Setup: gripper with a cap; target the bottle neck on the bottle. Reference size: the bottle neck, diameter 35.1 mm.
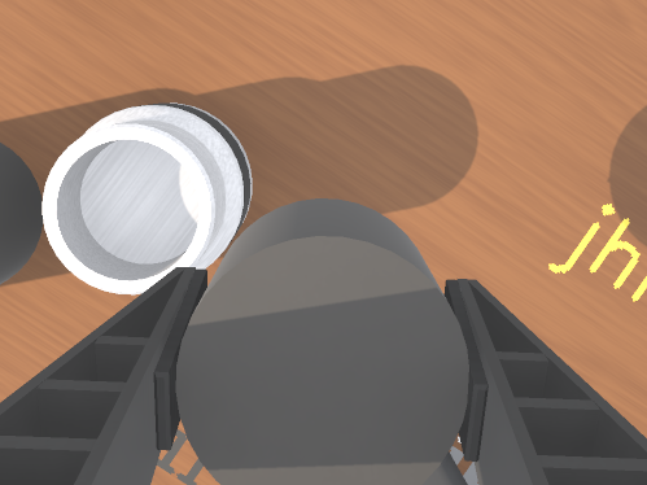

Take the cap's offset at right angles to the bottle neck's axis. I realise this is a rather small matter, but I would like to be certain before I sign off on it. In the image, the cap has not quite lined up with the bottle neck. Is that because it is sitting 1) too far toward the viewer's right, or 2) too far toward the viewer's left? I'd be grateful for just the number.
1
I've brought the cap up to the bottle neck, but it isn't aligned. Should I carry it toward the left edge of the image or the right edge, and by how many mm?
The left edge, 40.0 mm
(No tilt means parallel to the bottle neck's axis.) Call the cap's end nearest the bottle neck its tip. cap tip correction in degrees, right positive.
2
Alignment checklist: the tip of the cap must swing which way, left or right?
right
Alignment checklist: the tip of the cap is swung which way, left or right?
left
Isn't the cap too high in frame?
No
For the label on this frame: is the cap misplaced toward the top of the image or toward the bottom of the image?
Bottom
